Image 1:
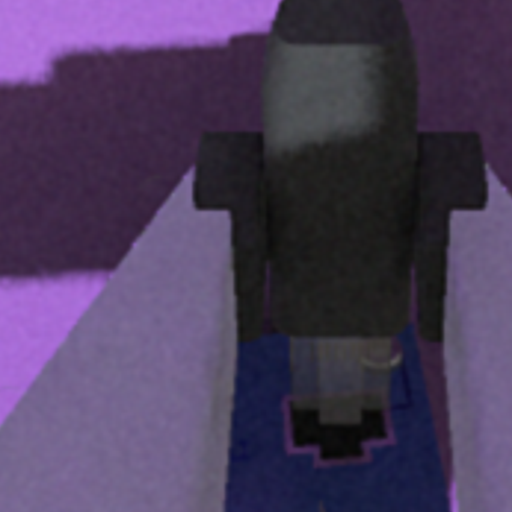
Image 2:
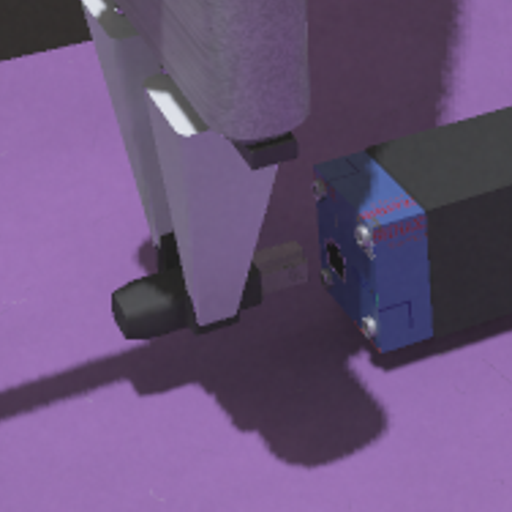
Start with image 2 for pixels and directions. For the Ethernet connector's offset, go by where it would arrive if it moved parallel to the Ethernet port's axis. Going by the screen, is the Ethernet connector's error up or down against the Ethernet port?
The error is up on the screen.

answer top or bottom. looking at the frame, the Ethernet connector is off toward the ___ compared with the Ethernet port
top

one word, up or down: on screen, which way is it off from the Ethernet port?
up

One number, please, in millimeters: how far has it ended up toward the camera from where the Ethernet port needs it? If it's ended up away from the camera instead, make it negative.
+2.0 mm

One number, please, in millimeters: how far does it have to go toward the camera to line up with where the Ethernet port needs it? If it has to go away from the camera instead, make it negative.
-2.0 mm

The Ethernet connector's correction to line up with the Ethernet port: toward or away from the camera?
Away
